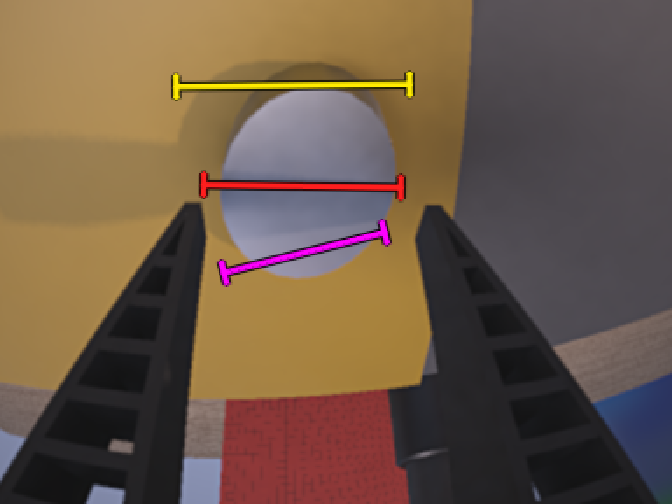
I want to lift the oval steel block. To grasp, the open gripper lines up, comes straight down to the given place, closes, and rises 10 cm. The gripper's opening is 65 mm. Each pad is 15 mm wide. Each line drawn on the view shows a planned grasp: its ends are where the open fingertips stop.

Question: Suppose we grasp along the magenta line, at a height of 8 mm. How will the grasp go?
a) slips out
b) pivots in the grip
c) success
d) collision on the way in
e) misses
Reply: a
